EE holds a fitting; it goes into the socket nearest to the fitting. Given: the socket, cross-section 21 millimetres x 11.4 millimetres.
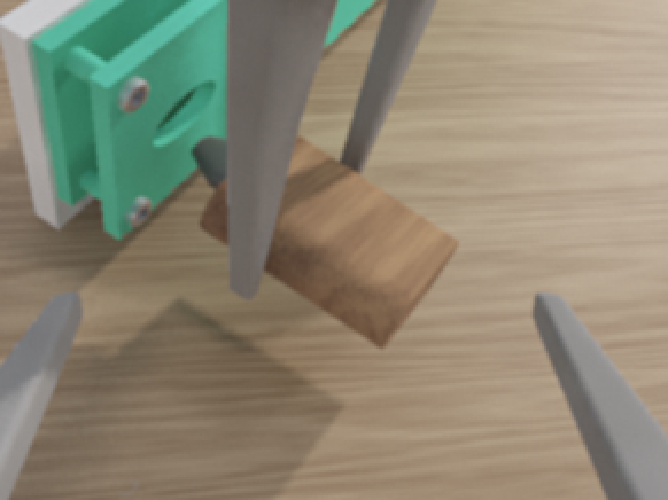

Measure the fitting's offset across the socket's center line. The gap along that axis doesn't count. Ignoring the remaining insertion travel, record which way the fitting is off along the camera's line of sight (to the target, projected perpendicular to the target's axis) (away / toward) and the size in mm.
Away, 1.9 mm
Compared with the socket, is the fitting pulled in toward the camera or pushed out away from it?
Pushed out
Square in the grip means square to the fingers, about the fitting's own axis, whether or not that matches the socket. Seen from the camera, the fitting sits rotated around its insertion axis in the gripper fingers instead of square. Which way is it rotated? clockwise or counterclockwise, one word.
clockwise
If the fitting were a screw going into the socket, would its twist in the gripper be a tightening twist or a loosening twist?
It would be a tightening twist of 23 degrees.
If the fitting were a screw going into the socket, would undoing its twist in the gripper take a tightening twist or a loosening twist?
It would take a loosening twist of 23 degrees.
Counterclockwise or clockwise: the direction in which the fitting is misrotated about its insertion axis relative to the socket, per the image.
clockwise
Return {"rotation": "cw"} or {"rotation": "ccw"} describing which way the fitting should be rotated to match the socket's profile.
{"rotation": "ccw"}
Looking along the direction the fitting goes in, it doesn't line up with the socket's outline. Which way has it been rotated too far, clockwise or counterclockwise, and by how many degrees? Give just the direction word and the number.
clockwise 23
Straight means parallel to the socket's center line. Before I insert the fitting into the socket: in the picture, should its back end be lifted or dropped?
Lifted
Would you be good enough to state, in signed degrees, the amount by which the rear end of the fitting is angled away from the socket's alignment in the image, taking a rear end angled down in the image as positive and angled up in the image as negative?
+2°
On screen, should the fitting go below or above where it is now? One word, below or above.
above
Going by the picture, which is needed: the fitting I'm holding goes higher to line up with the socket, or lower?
higher
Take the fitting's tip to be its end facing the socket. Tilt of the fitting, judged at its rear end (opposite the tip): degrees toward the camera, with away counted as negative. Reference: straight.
-2°
